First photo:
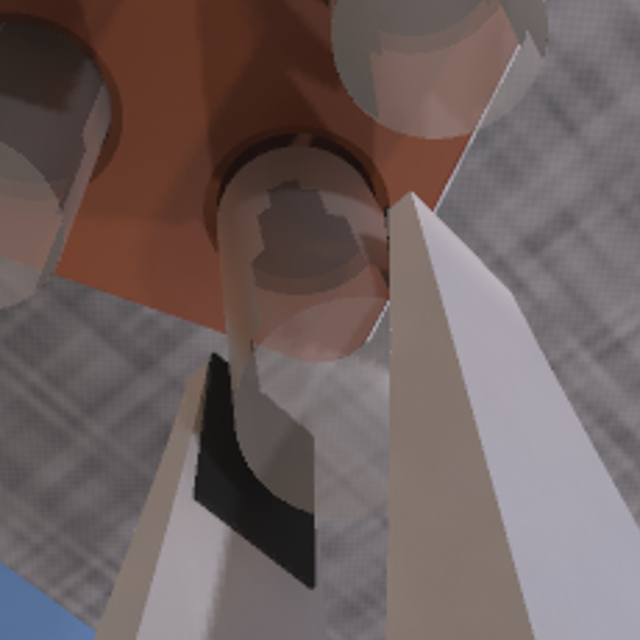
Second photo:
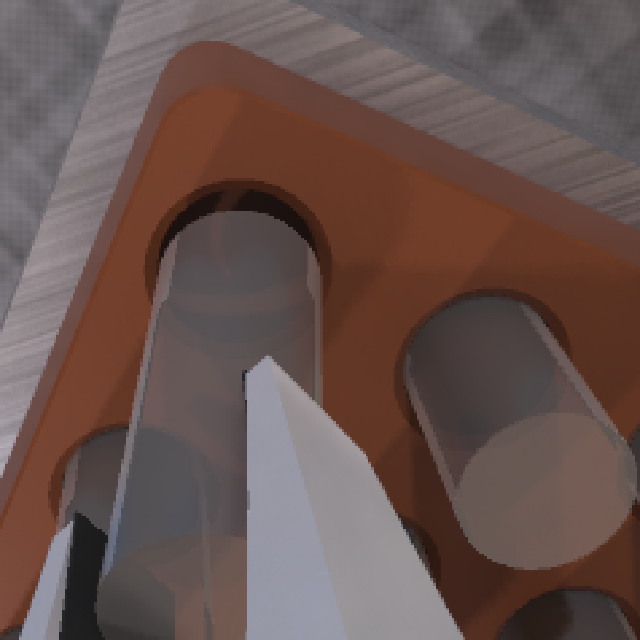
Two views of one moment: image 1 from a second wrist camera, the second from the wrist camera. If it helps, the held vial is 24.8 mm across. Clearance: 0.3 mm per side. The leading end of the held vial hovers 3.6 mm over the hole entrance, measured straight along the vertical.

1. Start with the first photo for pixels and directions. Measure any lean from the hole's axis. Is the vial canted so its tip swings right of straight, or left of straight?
Left
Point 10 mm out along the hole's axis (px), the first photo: (296, 242)
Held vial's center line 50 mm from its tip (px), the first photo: (333, 339)
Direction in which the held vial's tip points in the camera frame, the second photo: [0.06, -0.65, 0.76]
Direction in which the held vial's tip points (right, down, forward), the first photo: [-0.13, -0.35, 0.93]
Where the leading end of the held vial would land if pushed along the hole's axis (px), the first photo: (297, 213)
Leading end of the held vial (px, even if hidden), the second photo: (239, 281)
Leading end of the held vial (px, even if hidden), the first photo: (296, 223)
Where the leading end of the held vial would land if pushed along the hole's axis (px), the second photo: (238, 272)
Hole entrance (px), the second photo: (238, 272)
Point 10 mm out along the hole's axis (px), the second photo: (242, 297)
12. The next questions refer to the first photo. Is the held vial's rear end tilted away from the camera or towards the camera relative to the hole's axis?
Towards
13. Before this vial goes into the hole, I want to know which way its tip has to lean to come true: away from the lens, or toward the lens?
Toward the lens
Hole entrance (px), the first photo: (297, 213)
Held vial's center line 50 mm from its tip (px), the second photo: (220, 495)
